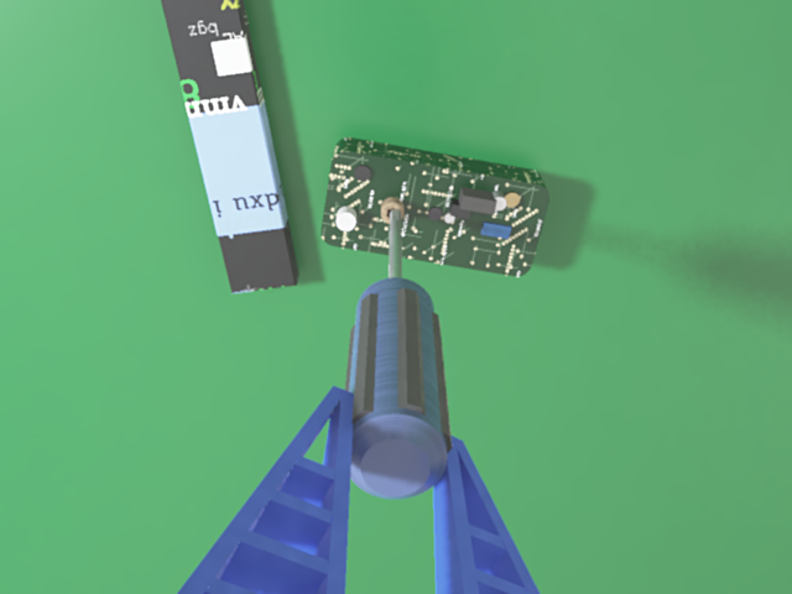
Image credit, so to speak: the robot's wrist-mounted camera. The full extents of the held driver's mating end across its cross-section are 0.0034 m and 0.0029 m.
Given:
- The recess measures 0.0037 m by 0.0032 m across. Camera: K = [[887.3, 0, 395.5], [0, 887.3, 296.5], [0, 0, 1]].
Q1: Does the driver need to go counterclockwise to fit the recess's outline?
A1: Yes
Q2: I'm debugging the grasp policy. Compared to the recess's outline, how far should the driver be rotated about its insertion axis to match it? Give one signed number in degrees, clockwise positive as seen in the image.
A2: -17°
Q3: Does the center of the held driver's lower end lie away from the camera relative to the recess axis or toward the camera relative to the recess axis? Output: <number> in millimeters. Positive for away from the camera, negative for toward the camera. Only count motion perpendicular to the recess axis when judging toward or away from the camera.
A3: -0.6
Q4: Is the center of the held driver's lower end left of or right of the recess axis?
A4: Right
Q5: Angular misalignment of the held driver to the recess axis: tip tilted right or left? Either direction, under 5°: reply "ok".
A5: ok
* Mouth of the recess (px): [392, 213]
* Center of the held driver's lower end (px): [395, 213]
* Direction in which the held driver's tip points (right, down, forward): [0.00, -0.43, 0.90]
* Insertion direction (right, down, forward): [0.00, -0.43, 0.90]
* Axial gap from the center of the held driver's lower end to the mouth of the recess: 1.1 mm
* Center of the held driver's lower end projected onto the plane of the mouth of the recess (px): [395, 212]
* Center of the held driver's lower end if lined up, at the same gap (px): [392, 215]
